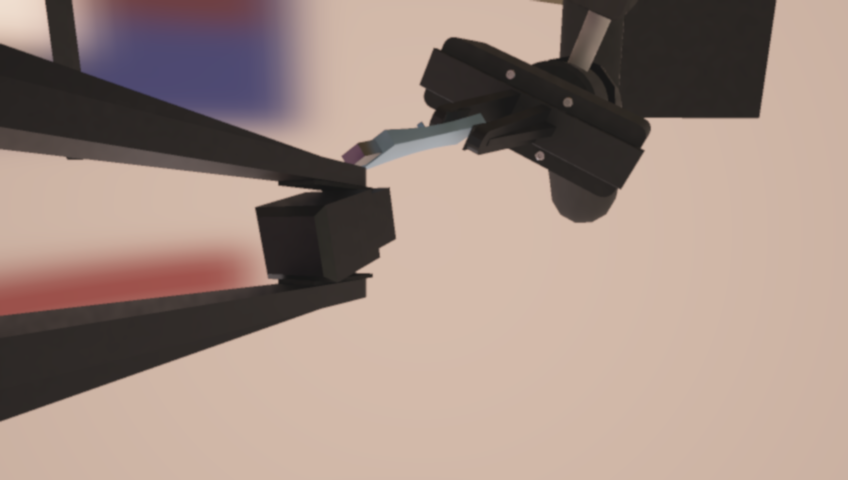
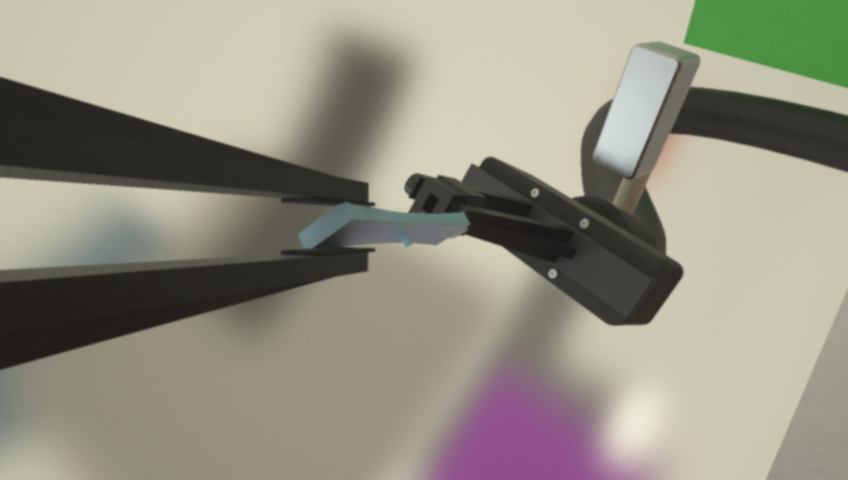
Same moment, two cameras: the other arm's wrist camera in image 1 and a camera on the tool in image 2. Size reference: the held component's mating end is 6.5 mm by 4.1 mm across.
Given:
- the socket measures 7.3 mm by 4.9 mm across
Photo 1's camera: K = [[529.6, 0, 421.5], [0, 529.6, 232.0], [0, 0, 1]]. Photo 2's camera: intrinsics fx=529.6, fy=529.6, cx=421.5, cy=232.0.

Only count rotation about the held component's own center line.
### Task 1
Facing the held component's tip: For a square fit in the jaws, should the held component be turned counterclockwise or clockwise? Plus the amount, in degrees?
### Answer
31 deg counterclockwise
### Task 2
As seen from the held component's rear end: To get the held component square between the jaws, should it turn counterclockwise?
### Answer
no
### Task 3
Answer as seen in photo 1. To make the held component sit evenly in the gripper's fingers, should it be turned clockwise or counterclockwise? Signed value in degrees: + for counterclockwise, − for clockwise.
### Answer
31
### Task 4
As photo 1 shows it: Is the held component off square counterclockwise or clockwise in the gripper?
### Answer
clockwise
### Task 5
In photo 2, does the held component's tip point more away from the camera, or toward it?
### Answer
away
